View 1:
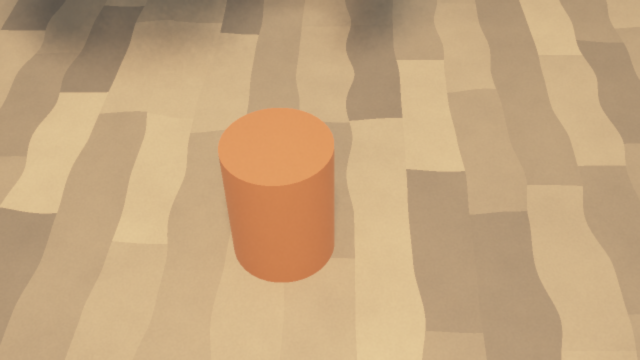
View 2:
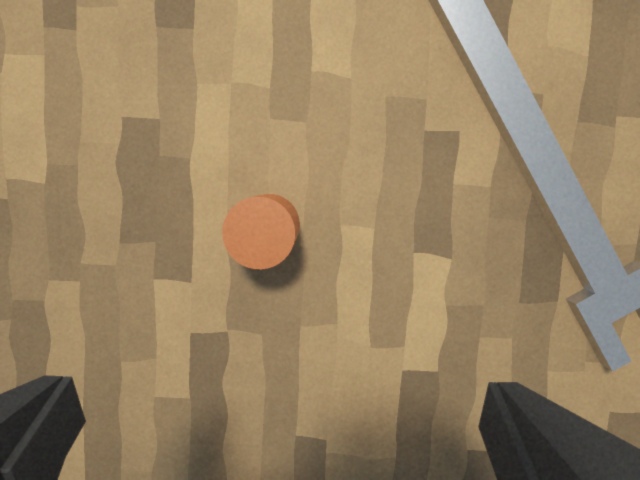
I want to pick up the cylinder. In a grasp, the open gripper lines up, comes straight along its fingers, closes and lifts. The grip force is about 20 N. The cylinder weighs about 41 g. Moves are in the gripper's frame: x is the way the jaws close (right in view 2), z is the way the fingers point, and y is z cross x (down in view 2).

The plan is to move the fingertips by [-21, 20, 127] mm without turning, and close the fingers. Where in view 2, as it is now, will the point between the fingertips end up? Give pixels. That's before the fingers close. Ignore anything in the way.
[262, 238]

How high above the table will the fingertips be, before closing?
36 mm

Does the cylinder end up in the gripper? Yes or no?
Yes
